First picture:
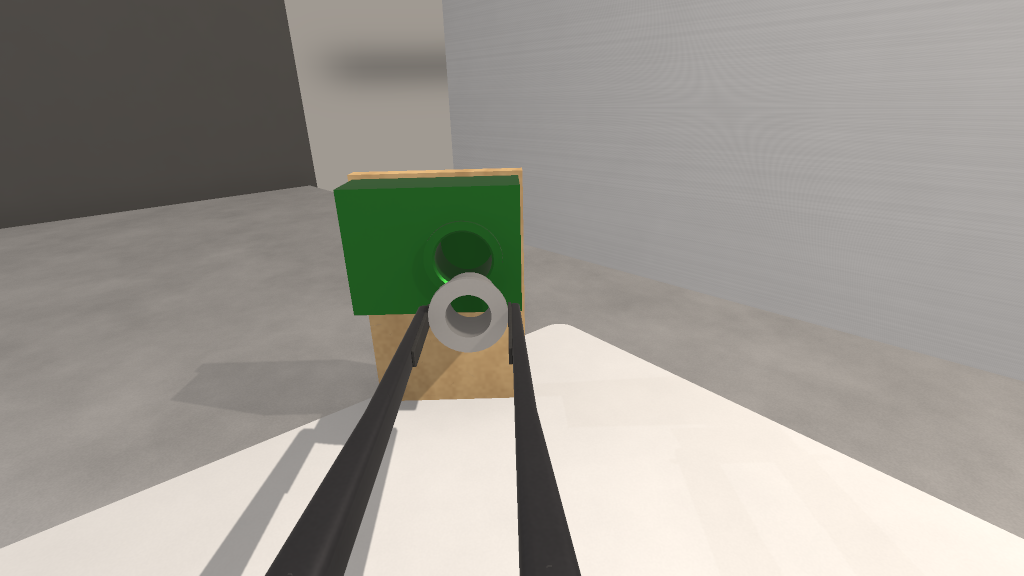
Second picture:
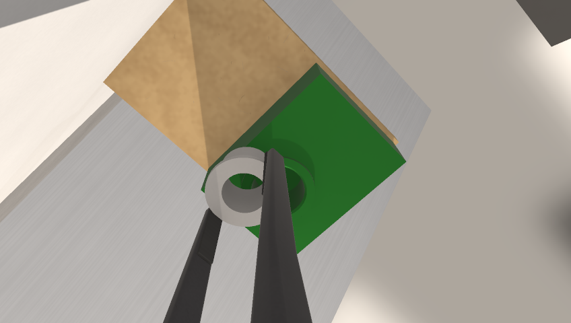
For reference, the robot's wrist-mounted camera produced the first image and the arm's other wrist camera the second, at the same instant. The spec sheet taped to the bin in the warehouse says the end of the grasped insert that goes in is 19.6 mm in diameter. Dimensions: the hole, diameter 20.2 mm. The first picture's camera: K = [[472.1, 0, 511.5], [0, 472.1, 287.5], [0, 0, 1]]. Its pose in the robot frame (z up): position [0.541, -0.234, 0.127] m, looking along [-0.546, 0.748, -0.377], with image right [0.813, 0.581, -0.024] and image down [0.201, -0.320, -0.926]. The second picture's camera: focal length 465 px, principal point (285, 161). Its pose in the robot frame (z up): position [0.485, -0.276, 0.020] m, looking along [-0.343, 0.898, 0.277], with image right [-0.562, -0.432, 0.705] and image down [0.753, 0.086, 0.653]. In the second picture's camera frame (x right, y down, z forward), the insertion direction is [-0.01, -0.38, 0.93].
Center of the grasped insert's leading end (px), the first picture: (470, 297)
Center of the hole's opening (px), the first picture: (463, 260)
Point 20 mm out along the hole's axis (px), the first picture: (457, 281)
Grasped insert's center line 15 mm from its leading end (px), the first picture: (468, 314)
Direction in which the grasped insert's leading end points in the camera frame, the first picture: [-0.04, -0.34, 0.94]
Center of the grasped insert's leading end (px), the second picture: (247, 171)
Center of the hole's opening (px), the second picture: (277, 191)
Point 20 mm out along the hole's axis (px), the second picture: (277, 217)
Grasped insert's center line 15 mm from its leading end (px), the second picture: (244, 190)
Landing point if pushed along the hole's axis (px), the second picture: (247, 170)
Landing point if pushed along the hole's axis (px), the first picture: (470, 297)

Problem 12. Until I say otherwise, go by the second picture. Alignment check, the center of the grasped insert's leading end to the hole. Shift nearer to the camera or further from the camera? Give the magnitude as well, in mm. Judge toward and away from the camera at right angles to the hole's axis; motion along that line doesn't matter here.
Further, 7.7 mm

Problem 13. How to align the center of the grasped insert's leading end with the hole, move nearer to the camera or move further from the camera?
Further

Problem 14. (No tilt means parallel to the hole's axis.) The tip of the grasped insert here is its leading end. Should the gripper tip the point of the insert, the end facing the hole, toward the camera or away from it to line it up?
Away from it

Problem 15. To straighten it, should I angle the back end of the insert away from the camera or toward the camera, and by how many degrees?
Toward the camera, 3 degrees

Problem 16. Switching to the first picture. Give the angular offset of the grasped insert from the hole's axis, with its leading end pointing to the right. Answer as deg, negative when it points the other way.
-1
